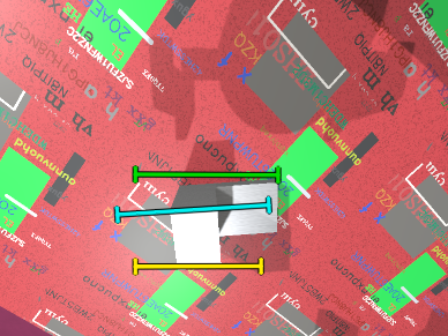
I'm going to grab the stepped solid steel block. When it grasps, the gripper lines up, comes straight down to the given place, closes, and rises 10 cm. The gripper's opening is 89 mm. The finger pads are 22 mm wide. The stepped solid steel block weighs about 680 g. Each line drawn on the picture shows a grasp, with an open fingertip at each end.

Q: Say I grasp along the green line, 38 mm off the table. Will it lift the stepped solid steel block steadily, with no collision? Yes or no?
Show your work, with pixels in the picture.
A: Open fingertips: (135, 174) and (278, 175)
Way in: clear.
Between the pads: nothing. They close 2 mm to the side of it.
Answer: No
